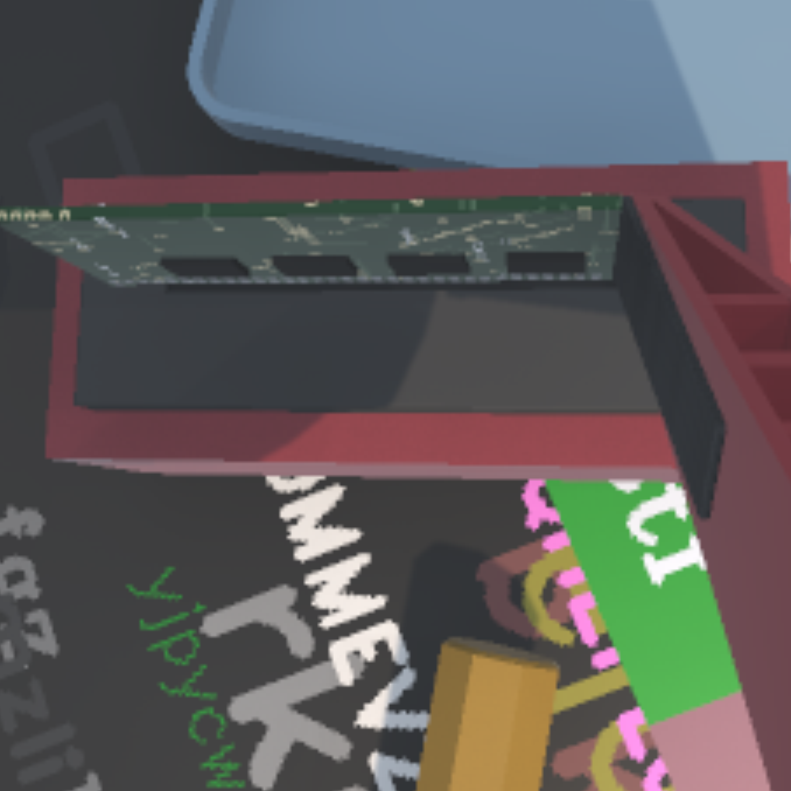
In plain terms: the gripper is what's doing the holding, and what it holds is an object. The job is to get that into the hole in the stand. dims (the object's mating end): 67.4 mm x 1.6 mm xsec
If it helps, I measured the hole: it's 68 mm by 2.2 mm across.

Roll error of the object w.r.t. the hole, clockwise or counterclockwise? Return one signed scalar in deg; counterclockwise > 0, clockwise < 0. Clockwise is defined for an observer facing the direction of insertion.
0
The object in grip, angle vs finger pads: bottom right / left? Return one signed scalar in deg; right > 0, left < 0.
11
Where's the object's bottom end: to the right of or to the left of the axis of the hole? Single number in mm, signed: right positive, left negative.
-6
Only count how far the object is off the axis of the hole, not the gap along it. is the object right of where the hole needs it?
no
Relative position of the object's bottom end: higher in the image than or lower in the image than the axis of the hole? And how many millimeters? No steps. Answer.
0 mm
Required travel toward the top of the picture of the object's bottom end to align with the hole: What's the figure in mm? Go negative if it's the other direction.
0
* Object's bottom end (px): (352, 276)
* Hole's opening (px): (403, 282)
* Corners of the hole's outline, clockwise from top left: (170, 277), (651, 272), (652, 288), (170, 292)
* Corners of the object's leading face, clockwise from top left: (120, 273), (601, 267), (601, 280), (119, 284)
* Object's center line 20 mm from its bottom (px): (326, 246)
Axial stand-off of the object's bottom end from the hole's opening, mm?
Hard to tell from nearly end-on: about 0 to 18 mm. A look from the side would settle it.
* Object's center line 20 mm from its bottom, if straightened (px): (326, 246)
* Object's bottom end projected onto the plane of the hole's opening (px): (361, 286)
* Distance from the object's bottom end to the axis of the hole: 6 mm
